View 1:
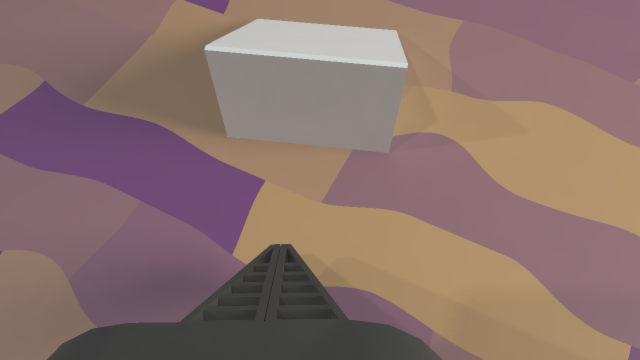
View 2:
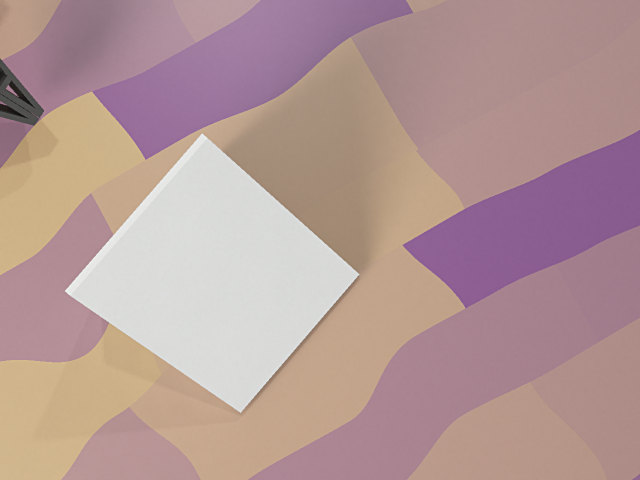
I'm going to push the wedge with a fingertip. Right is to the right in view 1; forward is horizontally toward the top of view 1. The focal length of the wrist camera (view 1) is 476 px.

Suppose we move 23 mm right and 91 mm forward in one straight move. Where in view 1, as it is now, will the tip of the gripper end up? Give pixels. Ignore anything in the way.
(349, 48)

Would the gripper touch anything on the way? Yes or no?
Yes

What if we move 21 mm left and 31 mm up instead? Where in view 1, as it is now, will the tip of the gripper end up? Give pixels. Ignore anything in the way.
(181, 219)
